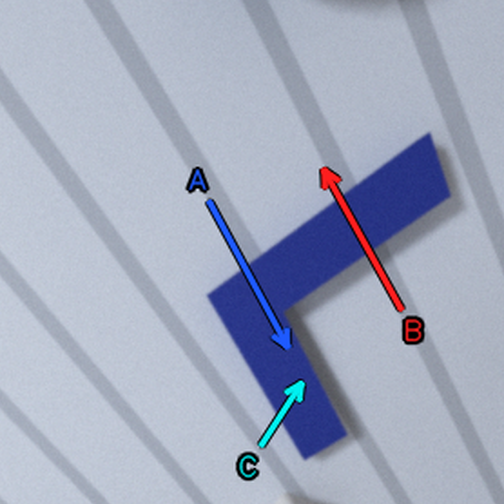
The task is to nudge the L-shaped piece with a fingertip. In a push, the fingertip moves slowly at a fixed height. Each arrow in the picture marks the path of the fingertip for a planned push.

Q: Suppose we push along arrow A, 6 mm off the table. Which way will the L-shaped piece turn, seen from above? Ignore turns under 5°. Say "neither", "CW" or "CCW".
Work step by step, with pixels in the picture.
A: The push goes from (209, 202) to (287, 346).
In the picture, it goes mostly down.
The center of mass is at (308, 310).
The push's line passes left of the center of mass.
Pushing down, left of the center of mass, turns it counterclockwise.
Answer: CCW
